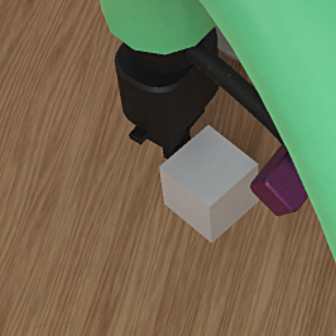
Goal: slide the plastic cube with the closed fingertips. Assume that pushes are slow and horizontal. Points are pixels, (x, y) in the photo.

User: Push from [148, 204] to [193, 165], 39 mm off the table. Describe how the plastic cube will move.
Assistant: It slides, and turns clockwise by about 30° (seen from above).
